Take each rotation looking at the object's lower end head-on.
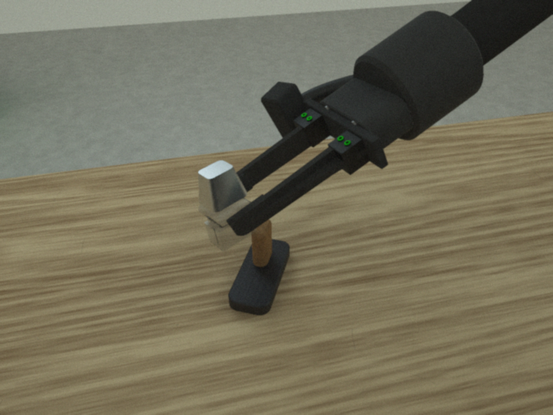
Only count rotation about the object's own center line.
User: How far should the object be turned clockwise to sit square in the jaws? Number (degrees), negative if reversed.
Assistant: -14
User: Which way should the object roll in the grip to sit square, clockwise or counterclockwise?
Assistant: Counterclockwise
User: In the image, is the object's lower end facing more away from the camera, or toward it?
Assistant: Away
